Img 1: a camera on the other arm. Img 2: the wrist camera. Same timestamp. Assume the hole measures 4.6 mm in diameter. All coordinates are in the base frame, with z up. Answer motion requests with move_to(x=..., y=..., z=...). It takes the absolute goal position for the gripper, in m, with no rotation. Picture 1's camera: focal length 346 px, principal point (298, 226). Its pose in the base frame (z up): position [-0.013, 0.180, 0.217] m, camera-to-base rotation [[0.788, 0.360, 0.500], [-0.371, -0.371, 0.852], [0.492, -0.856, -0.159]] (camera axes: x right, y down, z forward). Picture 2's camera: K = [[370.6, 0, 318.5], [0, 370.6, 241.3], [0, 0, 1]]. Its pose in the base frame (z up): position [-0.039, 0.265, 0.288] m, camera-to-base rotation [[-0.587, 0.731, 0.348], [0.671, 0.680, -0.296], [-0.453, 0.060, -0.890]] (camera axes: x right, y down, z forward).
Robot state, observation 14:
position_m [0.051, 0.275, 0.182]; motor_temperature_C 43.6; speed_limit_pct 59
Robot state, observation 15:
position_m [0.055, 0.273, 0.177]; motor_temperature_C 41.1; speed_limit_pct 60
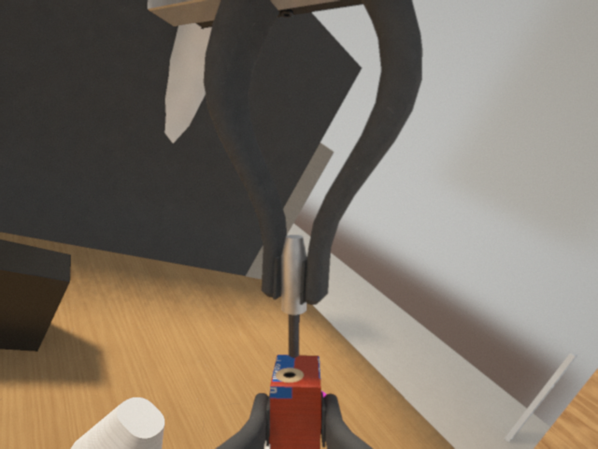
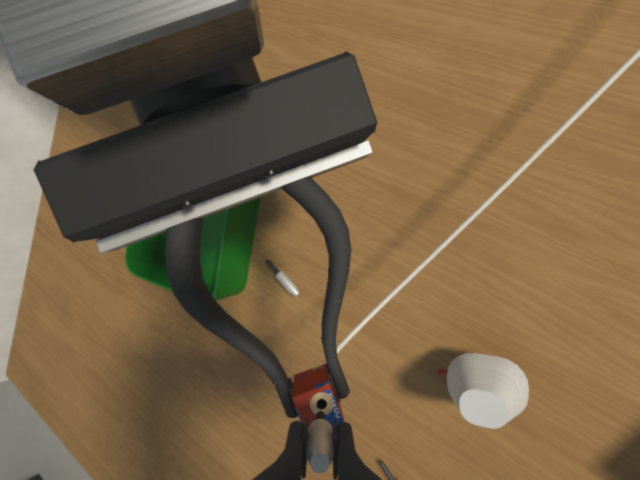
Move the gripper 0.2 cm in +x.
move_to(x=0.057, y=0.273, z=0.177)
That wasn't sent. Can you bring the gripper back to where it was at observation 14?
move_to(x=0.051, y=0.275, z=0.182)
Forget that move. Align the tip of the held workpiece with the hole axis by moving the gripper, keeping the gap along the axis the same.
move_to(x=0.053, y=0.272, z=0.176)
